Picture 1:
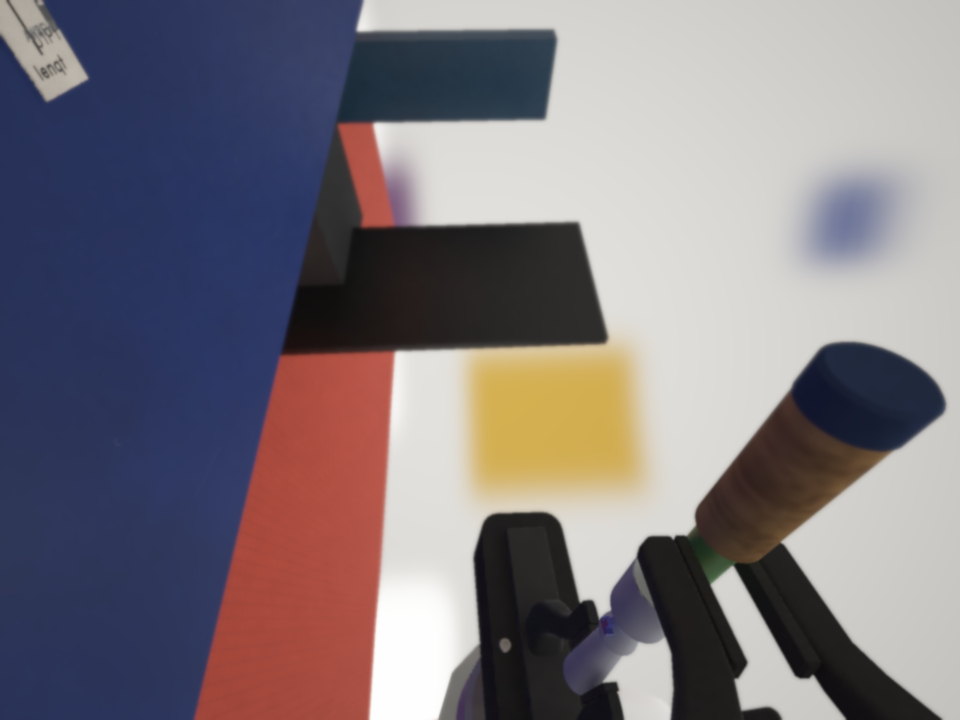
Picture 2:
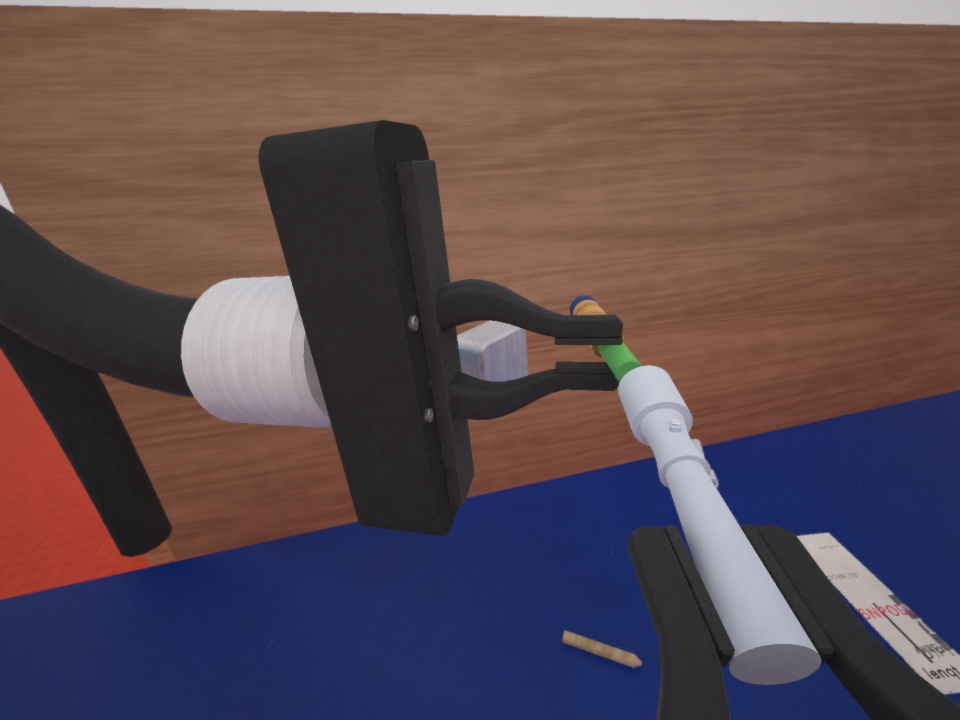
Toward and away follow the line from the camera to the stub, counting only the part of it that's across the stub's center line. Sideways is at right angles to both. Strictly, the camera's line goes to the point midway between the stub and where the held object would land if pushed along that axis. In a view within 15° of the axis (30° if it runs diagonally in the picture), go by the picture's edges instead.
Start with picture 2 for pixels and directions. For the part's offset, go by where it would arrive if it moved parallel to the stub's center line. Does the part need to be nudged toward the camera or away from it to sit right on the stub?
Toward it

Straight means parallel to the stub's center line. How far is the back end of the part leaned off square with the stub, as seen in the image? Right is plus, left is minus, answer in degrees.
-7°

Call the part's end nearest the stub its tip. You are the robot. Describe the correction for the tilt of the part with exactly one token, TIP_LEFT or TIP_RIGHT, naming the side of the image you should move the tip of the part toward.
TIP_LEFT

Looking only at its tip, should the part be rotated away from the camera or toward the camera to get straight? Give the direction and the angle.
Away from the camera, 2°

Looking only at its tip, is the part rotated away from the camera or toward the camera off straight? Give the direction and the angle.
Toward the camera, 2°

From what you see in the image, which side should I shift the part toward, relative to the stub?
The left

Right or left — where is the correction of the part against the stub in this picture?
Left
